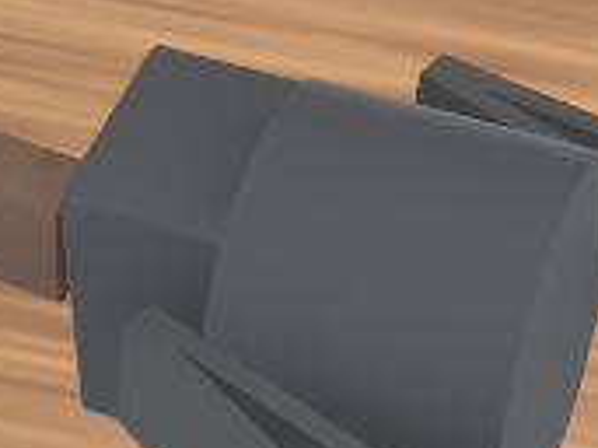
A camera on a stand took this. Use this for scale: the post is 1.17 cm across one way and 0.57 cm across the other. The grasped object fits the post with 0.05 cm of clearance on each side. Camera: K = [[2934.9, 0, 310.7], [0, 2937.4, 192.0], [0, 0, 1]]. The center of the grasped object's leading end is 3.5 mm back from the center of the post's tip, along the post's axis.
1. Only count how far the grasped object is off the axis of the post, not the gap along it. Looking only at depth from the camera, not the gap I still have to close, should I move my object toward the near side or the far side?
Toward the far side.
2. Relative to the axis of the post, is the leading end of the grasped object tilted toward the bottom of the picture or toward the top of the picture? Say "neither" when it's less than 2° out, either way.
Down
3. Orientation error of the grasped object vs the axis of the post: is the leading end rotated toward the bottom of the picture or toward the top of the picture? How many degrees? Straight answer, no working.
Down, 3°
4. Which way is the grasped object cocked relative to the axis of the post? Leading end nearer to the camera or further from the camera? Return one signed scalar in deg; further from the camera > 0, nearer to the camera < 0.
4
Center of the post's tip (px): (73, 232)
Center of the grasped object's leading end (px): (117, 228)
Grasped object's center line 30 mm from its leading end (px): (526, 341)
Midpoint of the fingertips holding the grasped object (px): (285, 232)
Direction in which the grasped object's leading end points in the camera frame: [-0.93, -0.25, 0.26]
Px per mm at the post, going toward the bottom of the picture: 14.2
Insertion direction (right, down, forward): [-0.93, -0.31, 0.20]
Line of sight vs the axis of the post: 74°
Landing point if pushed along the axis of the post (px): (72, 212)
